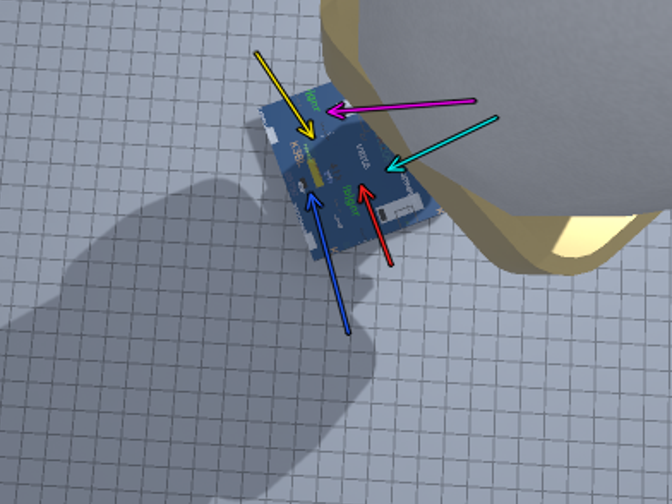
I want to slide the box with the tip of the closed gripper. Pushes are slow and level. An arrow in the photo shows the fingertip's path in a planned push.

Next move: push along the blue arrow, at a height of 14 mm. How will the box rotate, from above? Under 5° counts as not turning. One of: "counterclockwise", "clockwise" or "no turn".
clockwise
